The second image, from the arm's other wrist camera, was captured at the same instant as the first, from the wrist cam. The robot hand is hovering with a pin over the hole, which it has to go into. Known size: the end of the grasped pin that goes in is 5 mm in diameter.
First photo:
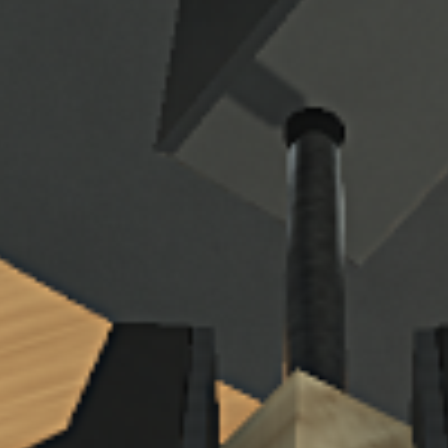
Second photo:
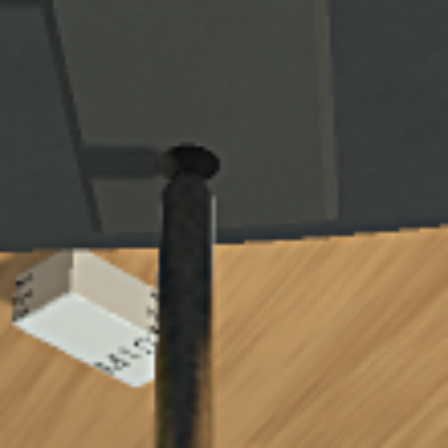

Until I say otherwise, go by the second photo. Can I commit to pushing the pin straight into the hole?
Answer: Yes. It's lined up and straight, so guide it straight in.
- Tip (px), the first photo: (314, 139)
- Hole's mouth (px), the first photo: (313, 133)
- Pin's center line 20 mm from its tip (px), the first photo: (314, 264)
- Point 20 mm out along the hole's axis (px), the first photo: (313, 256)
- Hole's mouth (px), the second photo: (188, 165)
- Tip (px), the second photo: (186, 175)
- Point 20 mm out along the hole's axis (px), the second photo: (186, 333)
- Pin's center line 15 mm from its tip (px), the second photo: (185, 300)
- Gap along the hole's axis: 2 mm
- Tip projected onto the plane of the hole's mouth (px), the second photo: (186, 163)
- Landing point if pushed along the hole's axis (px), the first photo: (314, 130)

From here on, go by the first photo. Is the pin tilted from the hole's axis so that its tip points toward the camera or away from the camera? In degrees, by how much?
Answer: 0°
